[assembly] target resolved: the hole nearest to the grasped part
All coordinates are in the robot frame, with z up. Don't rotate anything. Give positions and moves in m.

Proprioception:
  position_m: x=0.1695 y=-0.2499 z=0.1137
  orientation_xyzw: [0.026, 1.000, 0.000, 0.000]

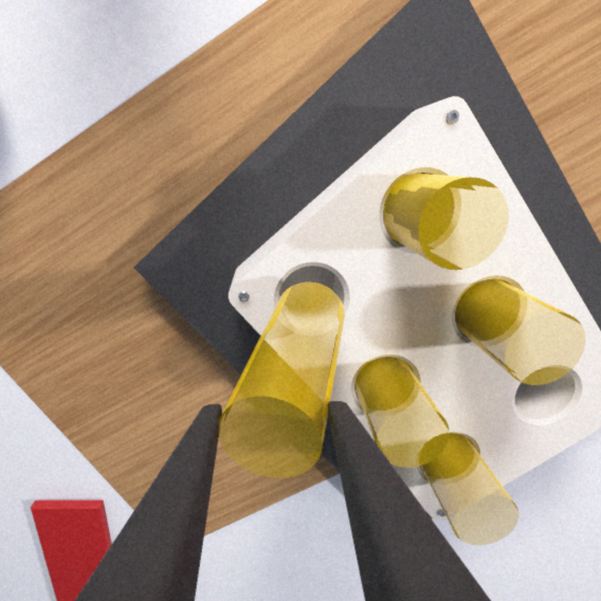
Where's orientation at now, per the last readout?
[0.026, 1.000, 0.000, 0.000]
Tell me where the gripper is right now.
x=0.1695 y=-0.2499 z=0.1137
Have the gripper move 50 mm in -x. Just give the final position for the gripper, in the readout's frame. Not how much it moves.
x=0.1195 y=-0.2499 z=0.1137
